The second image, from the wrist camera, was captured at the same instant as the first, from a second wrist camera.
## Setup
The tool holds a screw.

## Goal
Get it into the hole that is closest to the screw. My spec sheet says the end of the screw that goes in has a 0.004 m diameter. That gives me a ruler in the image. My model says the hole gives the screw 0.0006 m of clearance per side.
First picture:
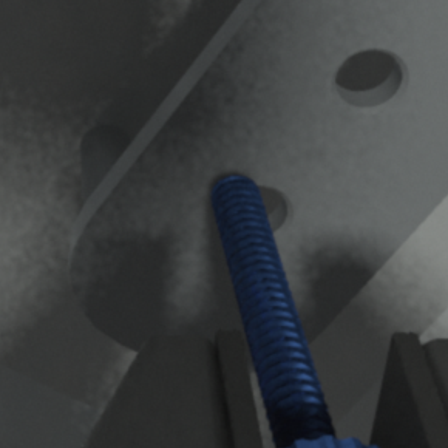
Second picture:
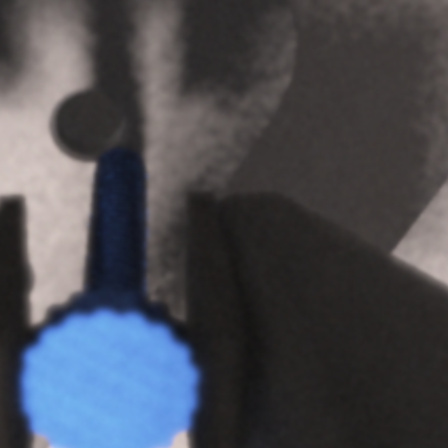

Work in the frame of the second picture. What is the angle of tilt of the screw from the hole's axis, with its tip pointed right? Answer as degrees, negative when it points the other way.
2.2

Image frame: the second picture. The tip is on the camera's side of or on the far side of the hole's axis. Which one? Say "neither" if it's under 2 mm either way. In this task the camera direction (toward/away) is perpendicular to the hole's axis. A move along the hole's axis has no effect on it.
far side

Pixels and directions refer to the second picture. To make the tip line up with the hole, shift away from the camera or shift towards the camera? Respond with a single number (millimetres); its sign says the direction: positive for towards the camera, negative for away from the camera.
3.1

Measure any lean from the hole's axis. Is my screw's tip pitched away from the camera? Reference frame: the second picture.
Yes.

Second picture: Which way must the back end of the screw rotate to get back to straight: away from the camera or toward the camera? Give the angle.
Away from the camera, 1.8°
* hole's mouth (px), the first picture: (256, 215)
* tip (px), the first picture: (234, 193)
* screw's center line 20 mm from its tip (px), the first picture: (291, 393)
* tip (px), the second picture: (121, 170)
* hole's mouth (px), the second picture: (89, 125)
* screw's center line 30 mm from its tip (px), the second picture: (108, 388)
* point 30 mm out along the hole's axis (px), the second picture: (87, 341)
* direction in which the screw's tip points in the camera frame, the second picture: [0.05, -0.42, 0.91]
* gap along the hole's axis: 1.2 mm
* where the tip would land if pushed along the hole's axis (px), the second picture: (120, 163)
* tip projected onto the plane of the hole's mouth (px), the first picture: (232, 183)

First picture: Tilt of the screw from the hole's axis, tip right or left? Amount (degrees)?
left, 1.7 degrees

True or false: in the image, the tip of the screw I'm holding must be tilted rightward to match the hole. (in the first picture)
True
